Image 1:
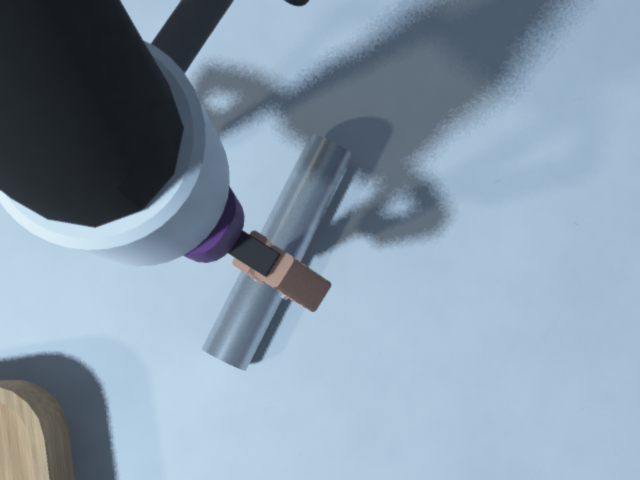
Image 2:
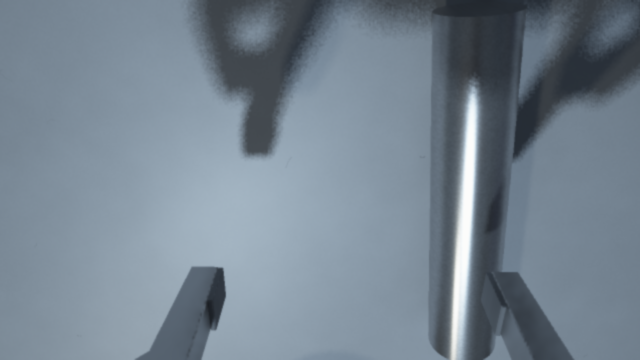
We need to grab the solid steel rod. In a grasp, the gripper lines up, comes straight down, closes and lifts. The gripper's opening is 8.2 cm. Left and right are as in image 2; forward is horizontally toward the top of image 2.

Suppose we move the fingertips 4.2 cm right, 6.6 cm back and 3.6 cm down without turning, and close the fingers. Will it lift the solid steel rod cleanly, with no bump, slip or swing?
No

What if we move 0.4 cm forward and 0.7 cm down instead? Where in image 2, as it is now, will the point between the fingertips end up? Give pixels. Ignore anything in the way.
(353, 259)

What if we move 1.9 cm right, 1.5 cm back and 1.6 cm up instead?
(416, 356)
